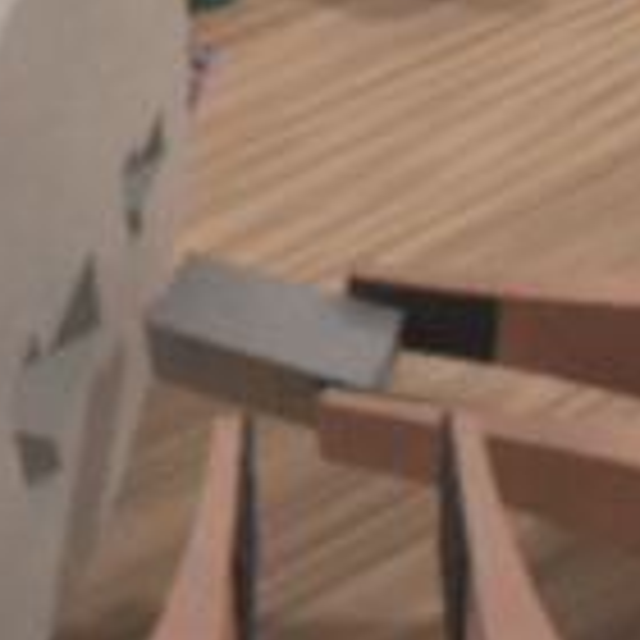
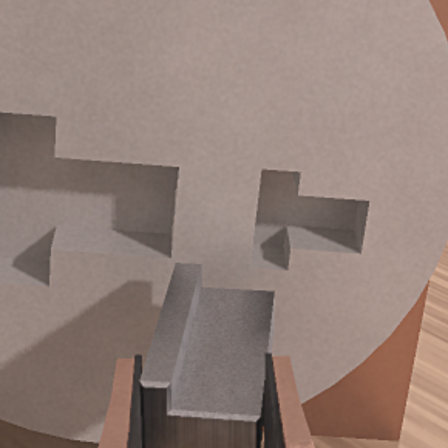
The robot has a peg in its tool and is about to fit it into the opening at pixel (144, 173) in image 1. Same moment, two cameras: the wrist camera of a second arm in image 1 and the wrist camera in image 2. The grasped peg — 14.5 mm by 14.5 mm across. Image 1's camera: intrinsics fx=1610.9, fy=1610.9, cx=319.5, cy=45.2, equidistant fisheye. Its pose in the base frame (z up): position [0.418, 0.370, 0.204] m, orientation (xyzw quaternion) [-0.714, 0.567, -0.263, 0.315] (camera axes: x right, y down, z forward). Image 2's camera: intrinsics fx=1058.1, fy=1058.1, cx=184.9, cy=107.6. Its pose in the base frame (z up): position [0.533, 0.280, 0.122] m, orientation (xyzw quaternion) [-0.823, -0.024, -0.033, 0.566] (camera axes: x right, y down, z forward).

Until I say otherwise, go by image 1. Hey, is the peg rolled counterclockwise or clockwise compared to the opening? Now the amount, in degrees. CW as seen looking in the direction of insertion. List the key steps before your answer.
Across its leading end, its midline runs from (146, 346) to (187, 267)
Matched to the opening, that would run from (146, 343) to (188, 270)
So it's rolled about 5° counterclockwise
=> 5 deg counterclockwise

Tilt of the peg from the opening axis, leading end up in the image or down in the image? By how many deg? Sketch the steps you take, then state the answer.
Leading end at (167, 306)
30 mm back along its center line: (383, 371)
If it were straight, that would be at (391, 348)
The difference has a component of 22.9 px down in the image
At about 7.75 px/mm, that's 22.9 / 7.75 = 3.0 mm
Its rear end leans asin(3.0 / 30) = 6° that way, so its leading end points up in the image
=> 6 deg up

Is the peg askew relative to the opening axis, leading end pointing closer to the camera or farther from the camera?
farther
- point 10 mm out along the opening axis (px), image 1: (217, 186)
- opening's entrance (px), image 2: (310, 223)
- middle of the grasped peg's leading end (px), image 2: (225, 307)
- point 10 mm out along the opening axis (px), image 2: (318, 256)
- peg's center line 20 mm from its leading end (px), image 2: (209, 386)
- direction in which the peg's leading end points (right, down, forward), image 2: [0.14, -0.34, 0.93]
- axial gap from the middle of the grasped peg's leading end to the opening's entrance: 6.0 mm
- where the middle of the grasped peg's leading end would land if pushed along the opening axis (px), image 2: (224, 286)
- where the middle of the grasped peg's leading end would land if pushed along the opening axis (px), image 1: (124, 297)

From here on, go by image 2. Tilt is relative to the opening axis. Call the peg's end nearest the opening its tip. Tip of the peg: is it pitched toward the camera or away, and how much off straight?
Away, 2°

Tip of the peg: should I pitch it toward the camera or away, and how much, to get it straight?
Toward, 2°

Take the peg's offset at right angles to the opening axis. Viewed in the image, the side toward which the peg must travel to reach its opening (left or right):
Right

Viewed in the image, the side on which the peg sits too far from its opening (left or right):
Left
